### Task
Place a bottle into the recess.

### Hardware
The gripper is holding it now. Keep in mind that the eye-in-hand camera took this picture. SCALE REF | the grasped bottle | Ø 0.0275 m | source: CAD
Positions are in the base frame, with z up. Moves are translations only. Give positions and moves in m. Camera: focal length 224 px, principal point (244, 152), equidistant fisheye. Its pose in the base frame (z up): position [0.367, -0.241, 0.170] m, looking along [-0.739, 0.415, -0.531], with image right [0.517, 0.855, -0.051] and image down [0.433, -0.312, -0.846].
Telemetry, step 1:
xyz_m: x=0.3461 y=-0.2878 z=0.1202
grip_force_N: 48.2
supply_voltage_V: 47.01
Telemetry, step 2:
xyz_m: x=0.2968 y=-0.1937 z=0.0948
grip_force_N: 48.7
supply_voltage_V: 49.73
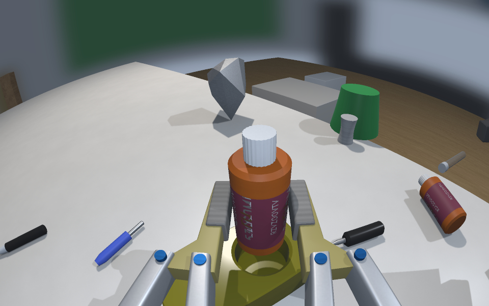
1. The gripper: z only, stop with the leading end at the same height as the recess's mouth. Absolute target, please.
x=0.2968 y=-0.1937 z=0.0888

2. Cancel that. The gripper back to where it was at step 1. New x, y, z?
x=0.3461 y=-0.2878 z=0.1202
